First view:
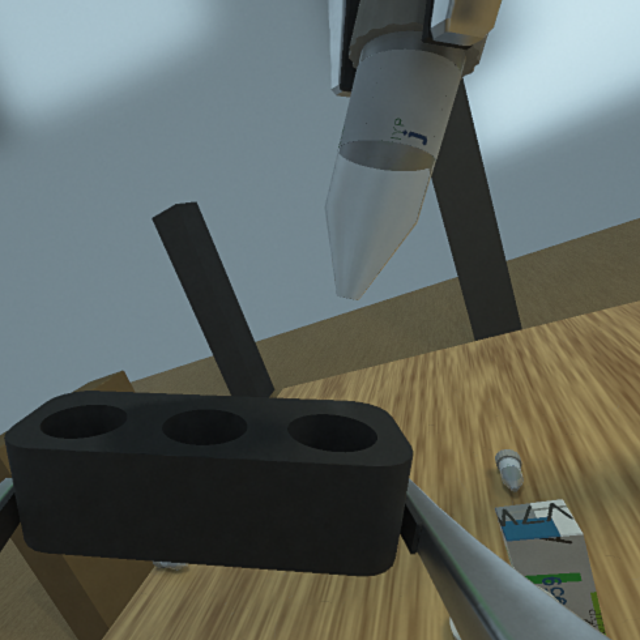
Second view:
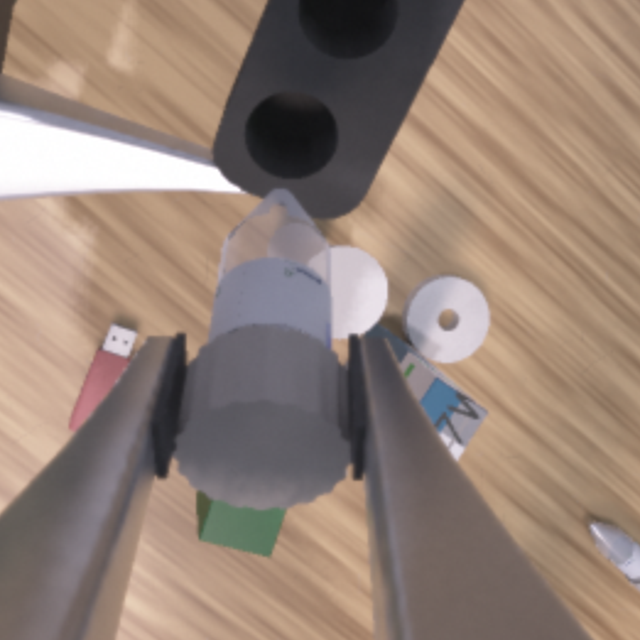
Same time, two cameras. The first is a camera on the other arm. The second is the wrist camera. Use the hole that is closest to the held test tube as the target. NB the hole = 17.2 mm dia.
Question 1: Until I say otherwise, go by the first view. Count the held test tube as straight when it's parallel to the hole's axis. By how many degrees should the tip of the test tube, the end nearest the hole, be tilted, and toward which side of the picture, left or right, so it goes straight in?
9.4° to the right
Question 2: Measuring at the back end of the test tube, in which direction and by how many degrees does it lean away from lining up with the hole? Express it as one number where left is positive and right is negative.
-9.4°
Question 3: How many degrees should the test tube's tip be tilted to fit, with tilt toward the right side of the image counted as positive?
9.4°
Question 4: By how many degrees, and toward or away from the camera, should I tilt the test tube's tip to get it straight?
6.0 degrees, away from the camera.
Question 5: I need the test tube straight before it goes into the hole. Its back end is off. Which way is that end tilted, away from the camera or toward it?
Away from the camera.
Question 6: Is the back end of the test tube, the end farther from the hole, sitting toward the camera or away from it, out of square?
Away from it
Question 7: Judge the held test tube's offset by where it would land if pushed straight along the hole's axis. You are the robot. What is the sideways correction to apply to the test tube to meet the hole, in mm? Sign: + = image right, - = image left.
-1 mm
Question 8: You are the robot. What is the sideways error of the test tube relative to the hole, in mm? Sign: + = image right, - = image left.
+1 mm
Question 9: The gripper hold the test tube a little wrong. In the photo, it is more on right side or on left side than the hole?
Right side
